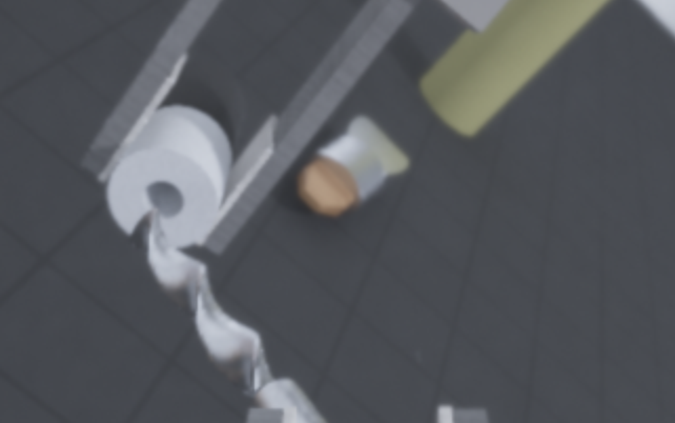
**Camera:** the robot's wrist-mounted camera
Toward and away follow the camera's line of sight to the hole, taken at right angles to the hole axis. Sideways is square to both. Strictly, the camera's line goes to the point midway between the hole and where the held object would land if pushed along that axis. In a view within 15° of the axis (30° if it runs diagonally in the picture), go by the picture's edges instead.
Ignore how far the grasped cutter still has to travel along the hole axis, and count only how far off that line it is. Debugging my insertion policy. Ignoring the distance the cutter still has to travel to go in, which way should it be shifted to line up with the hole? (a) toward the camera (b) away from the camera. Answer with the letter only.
b
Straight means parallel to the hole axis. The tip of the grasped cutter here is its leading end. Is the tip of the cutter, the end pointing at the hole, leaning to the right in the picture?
No
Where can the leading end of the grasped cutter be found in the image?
(144, 226)
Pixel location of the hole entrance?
(163, 199)
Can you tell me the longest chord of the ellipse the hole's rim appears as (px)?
43
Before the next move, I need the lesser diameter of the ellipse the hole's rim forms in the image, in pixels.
36
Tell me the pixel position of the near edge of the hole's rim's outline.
(170, 182)
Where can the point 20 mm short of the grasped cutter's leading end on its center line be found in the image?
(196, 296)
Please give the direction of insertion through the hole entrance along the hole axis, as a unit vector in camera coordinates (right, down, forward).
[0.00, -0.55, 0.83]
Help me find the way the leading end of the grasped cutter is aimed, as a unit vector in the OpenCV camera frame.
[-0.51, -0.58, 0.64]
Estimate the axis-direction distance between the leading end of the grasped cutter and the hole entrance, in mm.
26.9
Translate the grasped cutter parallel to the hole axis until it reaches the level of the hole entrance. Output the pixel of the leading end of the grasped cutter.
(173, 157)
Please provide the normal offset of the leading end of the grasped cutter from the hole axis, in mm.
8.6
